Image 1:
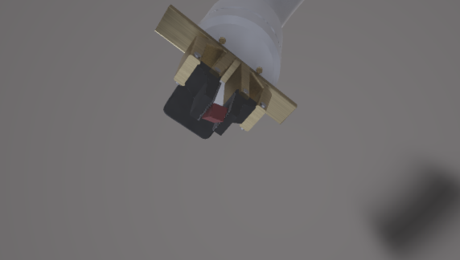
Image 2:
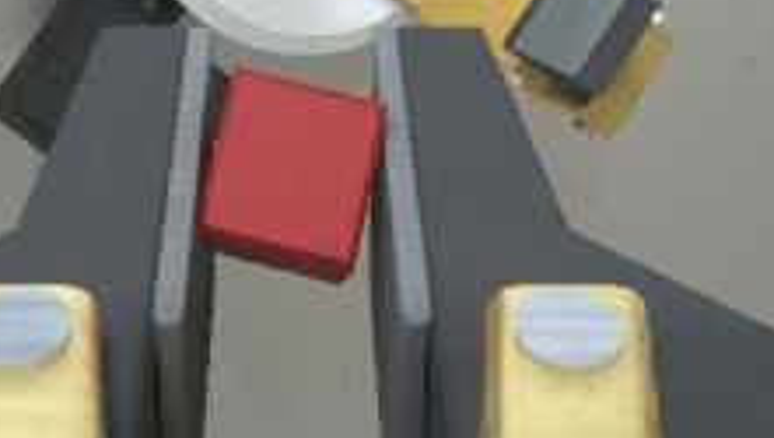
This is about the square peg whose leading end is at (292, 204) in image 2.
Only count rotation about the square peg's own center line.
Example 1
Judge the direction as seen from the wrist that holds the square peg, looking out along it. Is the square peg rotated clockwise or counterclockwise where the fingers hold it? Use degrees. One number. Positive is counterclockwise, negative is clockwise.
-14
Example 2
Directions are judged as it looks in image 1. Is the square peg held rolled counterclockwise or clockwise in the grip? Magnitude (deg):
Counterclockwise, 14 degrees
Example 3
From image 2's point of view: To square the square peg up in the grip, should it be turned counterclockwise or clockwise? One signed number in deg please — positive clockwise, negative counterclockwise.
-14
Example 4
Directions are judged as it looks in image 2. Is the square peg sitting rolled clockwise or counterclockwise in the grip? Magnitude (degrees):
Clockwise, 14 degrees
